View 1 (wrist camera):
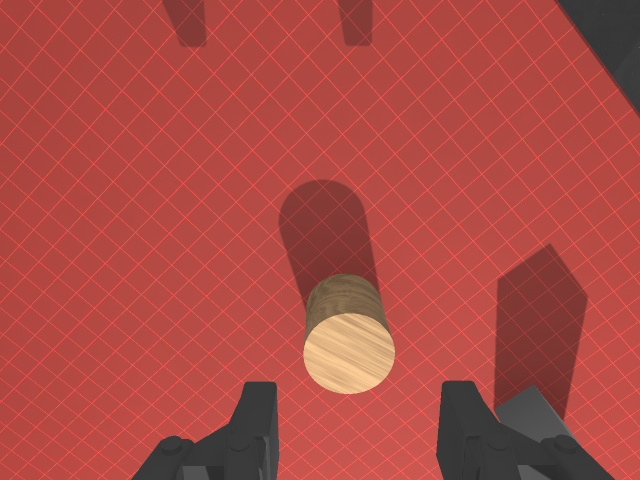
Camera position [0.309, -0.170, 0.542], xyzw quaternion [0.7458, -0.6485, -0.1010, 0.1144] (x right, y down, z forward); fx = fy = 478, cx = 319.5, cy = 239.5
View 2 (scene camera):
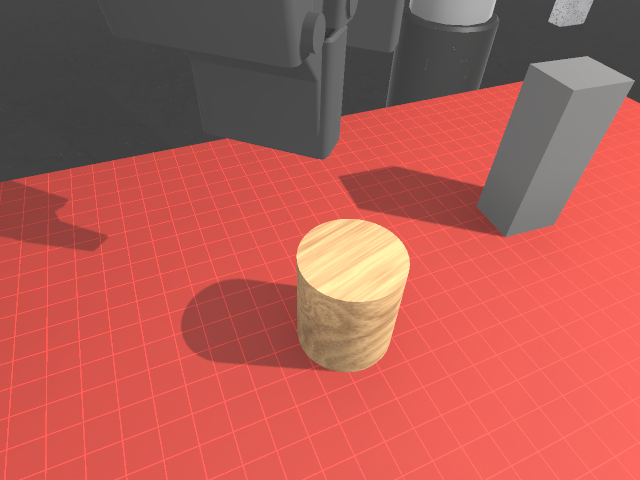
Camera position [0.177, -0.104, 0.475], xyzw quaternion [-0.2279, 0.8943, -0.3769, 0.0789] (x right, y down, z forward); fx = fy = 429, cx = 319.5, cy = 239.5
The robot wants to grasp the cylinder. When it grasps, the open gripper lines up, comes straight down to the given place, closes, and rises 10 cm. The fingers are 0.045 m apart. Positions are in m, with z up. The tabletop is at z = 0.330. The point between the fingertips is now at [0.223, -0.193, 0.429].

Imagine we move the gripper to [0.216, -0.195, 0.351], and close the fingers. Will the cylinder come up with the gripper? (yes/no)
yes

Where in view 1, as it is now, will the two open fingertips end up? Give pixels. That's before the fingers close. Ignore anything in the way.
[296, 316] and [398, 315]

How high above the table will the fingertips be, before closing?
0.021 m

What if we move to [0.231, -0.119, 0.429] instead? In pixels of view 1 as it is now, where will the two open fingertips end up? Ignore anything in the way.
[12, 363] and [178, 363]

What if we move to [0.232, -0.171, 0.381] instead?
[234, 304] and [355, 304]
